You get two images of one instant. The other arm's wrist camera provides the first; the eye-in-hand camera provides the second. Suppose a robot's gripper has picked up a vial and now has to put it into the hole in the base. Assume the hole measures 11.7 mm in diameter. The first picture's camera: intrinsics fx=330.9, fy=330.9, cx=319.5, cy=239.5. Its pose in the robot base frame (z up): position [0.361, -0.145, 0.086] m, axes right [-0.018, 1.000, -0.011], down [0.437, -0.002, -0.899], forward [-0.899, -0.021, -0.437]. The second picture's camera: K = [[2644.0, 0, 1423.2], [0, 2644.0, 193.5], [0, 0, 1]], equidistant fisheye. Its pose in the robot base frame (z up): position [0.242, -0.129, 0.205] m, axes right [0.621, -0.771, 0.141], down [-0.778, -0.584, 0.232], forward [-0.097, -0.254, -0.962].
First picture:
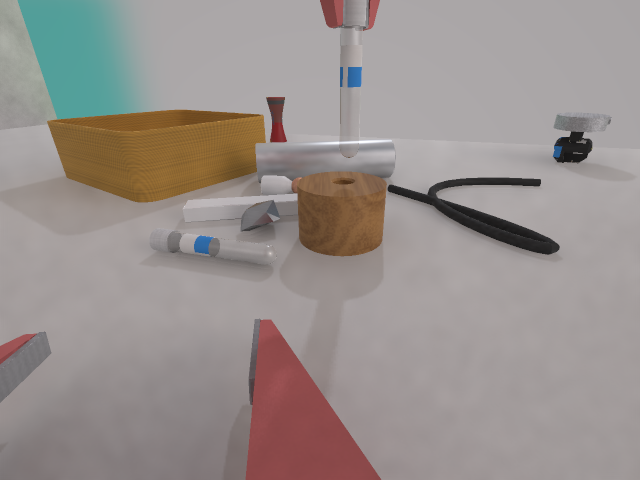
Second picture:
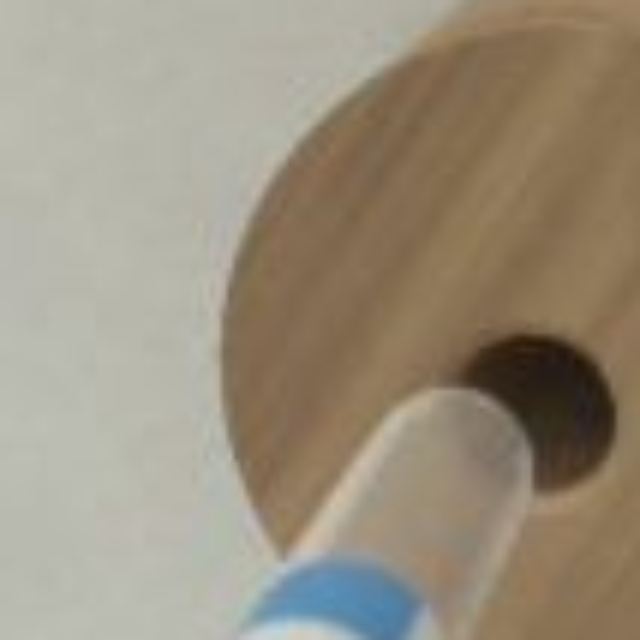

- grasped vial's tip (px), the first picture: [348, 157]
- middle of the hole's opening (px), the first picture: [343, 180]
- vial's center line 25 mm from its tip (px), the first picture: [350, 108]
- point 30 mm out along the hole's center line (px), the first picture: [344, 126]
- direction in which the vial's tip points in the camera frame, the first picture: [0.02, 0.88, 0.47]
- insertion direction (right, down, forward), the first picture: [0.01, 0.90, 0.44]
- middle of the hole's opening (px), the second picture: [531, 420]
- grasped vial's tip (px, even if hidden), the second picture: [465, 448]
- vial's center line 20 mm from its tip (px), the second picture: [404, 554]
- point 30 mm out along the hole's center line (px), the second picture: [440, 582]
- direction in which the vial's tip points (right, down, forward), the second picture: [-0.17, -0.20, 0.96]
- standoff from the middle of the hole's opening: 13.6 mm
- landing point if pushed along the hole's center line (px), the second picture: [505, 384]
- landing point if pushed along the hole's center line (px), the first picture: [348, 181]
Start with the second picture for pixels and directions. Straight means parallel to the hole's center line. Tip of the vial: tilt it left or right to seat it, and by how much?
Right by 2°
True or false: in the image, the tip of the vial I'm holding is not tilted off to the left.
False
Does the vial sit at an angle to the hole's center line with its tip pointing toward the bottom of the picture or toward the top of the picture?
down
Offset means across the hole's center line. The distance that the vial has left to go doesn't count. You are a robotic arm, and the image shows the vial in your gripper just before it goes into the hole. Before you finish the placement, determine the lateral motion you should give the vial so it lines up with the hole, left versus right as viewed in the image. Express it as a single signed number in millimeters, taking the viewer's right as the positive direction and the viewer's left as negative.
+1.6 mm
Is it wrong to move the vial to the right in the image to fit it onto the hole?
No
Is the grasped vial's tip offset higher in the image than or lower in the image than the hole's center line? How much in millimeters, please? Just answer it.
2.6 mm higher
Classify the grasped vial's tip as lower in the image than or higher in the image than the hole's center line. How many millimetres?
2.6 mm higher
